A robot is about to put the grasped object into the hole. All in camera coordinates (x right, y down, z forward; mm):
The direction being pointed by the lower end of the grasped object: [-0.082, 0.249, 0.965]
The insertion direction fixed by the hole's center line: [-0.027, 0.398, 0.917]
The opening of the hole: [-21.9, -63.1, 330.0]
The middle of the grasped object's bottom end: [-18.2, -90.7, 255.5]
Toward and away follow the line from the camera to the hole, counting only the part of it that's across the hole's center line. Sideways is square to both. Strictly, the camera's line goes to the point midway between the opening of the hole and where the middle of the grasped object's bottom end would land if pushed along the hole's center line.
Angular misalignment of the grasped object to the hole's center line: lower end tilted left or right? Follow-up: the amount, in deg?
left, 2 degrees
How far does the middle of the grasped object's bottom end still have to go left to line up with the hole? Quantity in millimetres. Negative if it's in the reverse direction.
+1.3
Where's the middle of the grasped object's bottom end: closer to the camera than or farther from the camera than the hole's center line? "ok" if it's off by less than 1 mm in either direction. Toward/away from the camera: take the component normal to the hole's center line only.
closer
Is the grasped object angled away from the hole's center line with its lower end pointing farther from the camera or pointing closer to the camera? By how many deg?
farther, 9 degrees
